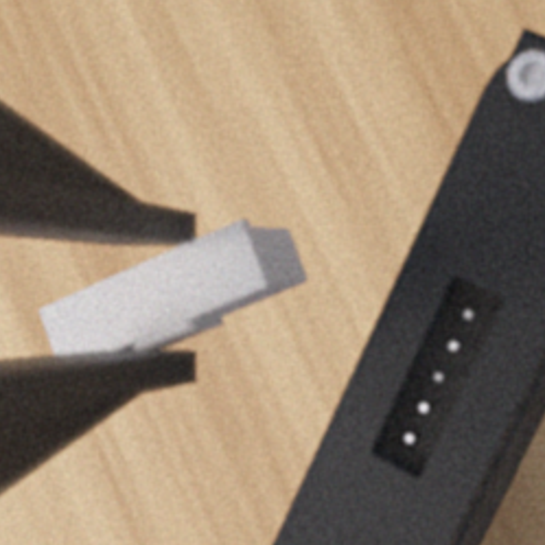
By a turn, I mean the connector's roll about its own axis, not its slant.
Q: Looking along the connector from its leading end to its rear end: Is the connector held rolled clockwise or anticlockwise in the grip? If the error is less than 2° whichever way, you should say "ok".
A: clockwise
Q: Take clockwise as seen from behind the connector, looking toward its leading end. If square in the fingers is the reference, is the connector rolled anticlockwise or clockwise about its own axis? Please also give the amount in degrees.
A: anticlockwise, 21°
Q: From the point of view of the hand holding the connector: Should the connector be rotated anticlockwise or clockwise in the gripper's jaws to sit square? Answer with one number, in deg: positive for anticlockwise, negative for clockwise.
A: -21
